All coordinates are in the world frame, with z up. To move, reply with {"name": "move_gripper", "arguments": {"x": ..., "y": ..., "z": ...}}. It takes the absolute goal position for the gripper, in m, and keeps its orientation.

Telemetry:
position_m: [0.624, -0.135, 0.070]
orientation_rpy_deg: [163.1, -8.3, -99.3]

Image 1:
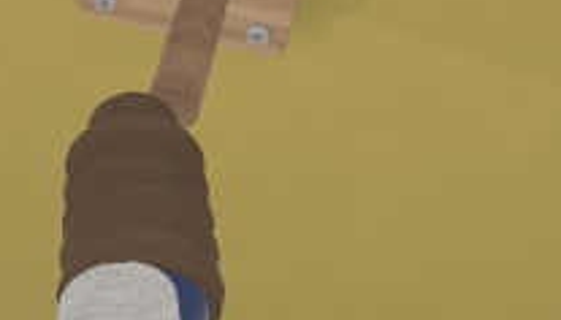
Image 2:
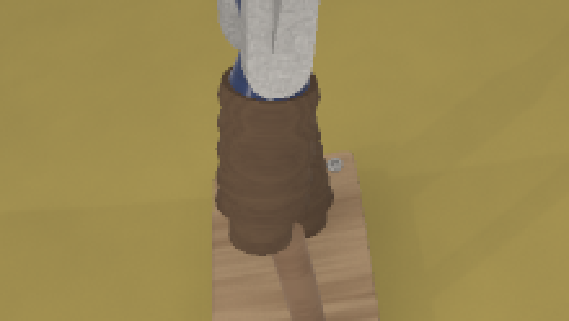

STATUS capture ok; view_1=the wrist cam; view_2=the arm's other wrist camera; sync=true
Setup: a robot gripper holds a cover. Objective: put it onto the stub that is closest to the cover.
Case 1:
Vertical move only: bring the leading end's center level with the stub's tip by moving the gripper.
{"name": "move_gripper", "arguments": {"x": 0.624, "y": -0.135, "z": 0.067}}
